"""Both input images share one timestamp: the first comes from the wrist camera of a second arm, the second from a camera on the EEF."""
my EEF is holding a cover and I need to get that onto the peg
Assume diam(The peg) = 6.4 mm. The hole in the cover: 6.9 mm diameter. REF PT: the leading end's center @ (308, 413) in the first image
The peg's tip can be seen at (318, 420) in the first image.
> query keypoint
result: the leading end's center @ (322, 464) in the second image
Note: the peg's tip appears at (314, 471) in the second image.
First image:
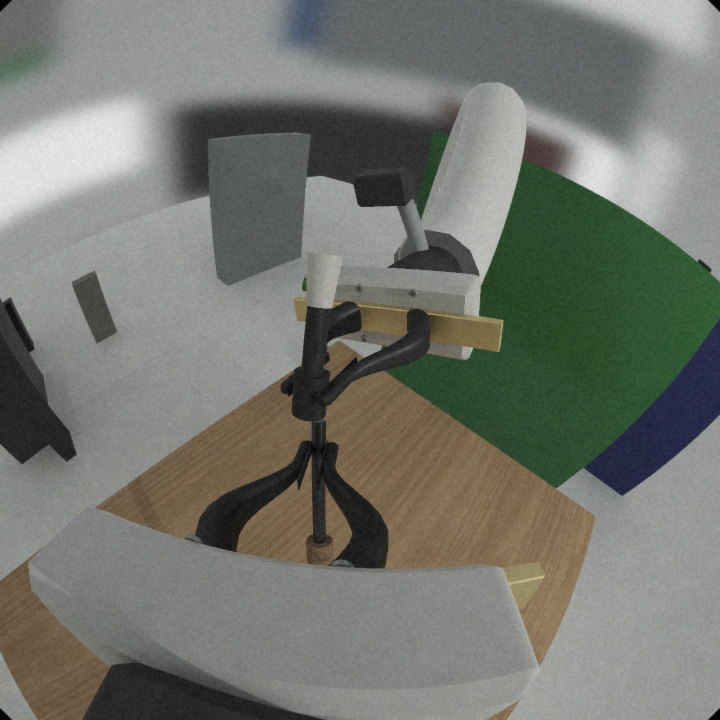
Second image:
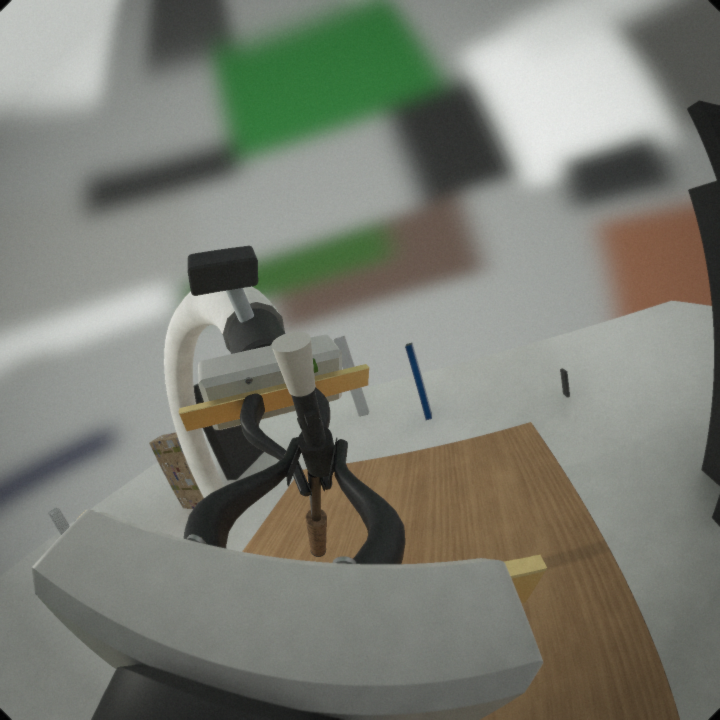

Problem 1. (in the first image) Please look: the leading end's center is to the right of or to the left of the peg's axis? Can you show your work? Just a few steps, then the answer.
Leading end at (308, 413), peg at (318, 420)
Gap along the axis ≈ 3.3 mm
Pushed straight on, it lands at (308, 420)
Its miss has a component of 10.0 px to the left
Scale that way ≈ 2.3 px/mm
Offset = 10.0 / 2.3 = 4.3 mm
Answer: Left
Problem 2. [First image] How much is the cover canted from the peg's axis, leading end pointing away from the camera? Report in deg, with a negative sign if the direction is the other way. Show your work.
If it were straight, the cover would be seen about 75° from end-on
It's seen about 62° from end-on
Its tail end leans 75 - 62 = 13° nearer to the camera, so its leading end points further from the camera
Answer: +13
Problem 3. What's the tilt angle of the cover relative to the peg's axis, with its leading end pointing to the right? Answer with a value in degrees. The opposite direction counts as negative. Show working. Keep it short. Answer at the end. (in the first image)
Leading end at (308, 413)
50 mm back along its center line: (320, 296)
If it were straight, that would be at (311, 295)
The difference has a component of 8.7 px to the right
At about 2.49 px/mm, that's 8.7 / 2.49 = 3.5 mm
Its tail end leans asin(3.5 / 50) = 4° that way, so its leading end points to the left
Answer: -4
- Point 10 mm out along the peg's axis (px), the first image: (318, 398)
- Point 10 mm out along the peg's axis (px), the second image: (313, 461)
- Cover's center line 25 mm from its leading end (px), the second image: (312, 428)
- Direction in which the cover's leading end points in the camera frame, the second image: [0.09, 0.83, 0.54]
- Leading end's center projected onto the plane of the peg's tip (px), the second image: (322, 468)
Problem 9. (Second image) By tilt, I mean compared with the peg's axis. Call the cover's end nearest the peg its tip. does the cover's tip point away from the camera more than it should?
no
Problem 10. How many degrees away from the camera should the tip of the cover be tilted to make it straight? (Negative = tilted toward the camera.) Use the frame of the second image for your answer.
9°
